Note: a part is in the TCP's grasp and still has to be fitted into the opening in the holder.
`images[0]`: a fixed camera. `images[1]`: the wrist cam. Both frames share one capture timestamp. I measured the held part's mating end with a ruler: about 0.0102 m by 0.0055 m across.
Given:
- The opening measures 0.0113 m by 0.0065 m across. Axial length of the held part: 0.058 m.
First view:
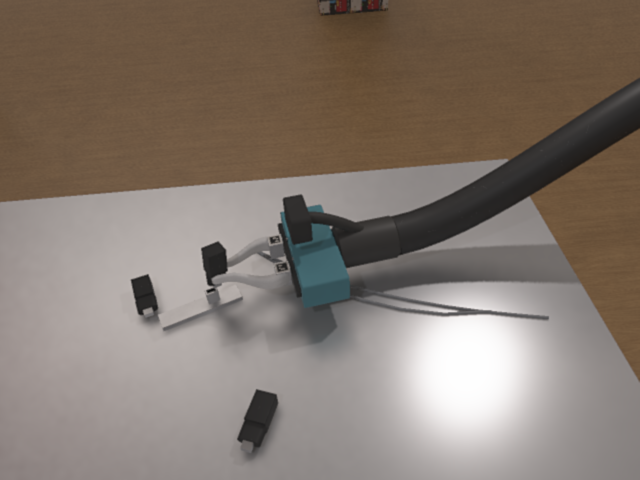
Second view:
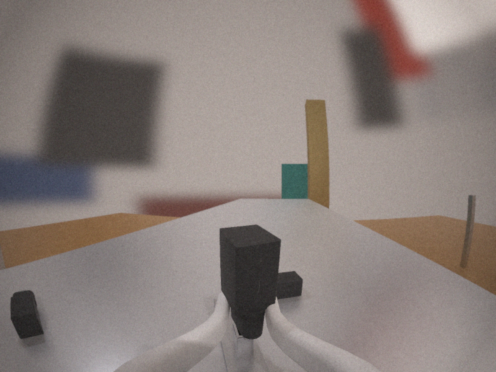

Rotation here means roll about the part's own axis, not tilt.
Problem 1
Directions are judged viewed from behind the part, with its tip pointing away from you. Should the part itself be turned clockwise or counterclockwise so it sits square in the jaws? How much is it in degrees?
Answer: Clockwise, 23 degrees
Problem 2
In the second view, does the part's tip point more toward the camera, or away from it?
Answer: Away
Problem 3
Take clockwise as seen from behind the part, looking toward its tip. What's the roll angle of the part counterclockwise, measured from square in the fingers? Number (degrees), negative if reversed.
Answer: 23
